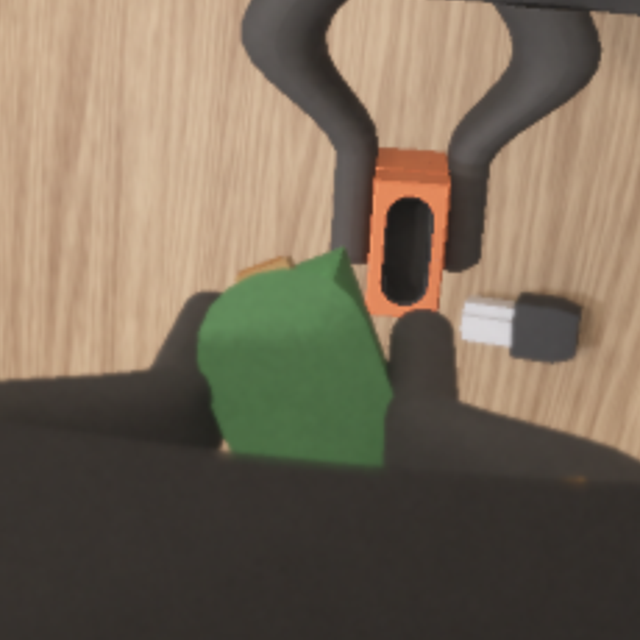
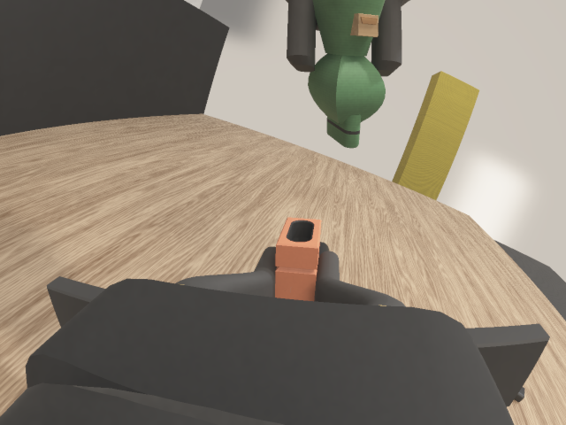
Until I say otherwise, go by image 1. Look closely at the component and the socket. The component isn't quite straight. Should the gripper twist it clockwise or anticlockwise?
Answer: clockwise
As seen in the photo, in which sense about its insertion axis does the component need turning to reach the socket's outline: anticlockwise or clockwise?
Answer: clockwise
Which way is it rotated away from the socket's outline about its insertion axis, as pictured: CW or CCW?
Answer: CCW
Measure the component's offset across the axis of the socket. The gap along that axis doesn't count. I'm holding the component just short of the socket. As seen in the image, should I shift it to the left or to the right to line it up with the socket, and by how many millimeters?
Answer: To the right, 9.8 mm
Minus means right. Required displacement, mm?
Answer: -9.8 mm
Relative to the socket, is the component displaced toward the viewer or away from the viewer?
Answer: Away from the viewer
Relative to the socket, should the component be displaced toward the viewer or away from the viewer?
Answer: Toward the viewer
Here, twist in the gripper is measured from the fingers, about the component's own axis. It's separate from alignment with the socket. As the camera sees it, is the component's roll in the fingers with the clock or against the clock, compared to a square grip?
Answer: against the clock
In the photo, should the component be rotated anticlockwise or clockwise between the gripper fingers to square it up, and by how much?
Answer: It should be rotated 24.9° clockwise between the fingers.
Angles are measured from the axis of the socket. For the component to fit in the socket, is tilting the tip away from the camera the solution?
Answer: No
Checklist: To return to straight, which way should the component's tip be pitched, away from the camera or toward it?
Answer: The tip should be pitched 14.3° toward the camera.
